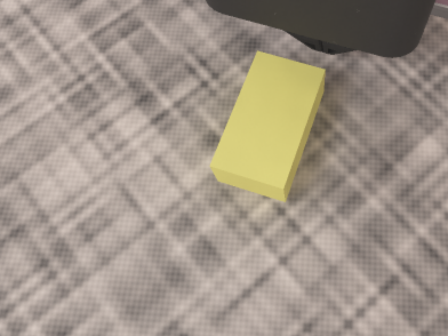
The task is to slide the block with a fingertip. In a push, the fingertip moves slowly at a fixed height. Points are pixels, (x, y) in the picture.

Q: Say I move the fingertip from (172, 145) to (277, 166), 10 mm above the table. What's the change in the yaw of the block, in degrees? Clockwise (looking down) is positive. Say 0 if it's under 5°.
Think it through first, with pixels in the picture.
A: In the picture, it goes mostly right.
The center of mass is at (271, 125).
The push's line passes below the center of mass.
Pushing right, below the center of mass, turns it counterclockwise.
Answer: -50
